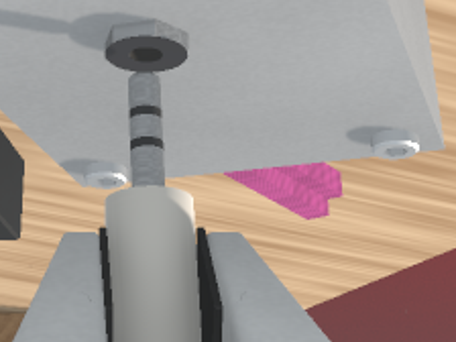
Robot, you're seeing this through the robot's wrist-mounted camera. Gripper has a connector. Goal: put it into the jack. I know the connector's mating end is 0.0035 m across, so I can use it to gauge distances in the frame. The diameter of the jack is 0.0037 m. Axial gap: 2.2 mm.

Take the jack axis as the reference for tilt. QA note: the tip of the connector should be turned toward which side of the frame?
Right
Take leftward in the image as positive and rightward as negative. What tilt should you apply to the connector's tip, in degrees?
-2°
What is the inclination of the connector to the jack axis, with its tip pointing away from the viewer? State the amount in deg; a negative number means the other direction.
0
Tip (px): [143, 75]
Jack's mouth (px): [146, 54]
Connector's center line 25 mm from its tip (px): [153, 310]
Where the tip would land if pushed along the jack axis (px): [143, 57]
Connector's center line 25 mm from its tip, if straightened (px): [143, 310]
